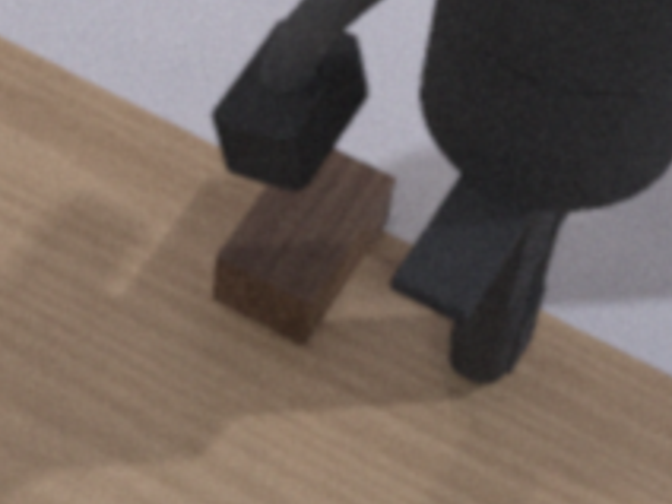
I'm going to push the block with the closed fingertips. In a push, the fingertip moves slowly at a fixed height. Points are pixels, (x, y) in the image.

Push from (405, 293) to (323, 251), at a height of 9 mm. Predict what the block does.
It slides along with almost no turn.
